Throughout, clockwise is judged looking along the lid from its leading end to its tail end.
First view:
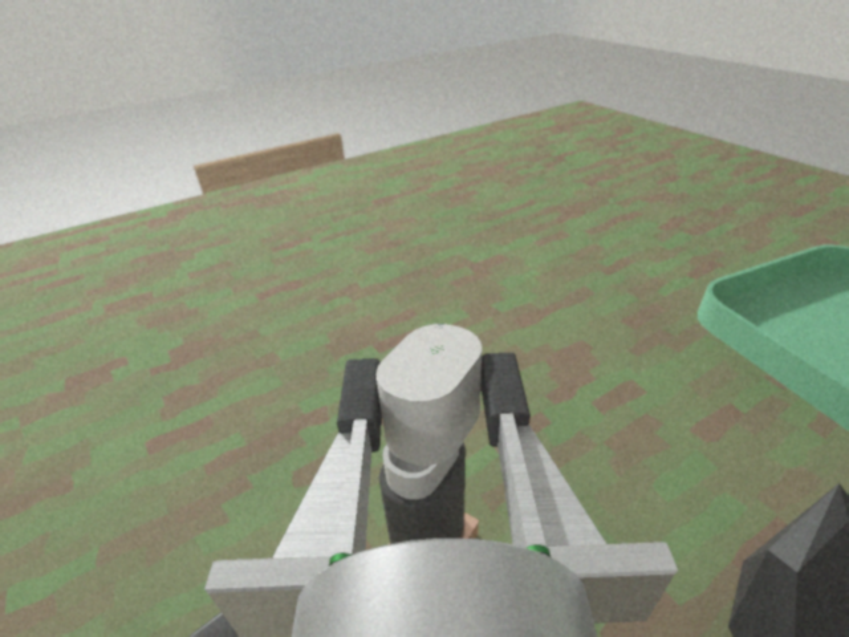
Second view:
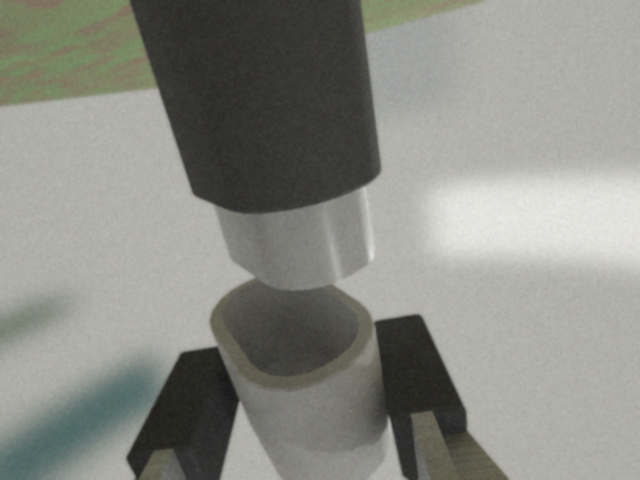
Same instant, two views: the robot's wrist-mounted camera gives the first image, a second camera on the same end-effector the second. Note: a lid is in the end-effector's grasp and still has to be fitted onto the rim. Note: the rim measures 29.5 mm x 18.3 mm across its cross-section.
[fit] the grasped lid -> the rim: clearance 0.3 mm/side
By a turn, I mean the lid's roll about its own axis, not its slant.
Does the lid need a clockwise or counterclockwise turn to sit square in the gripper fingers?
Clockwise
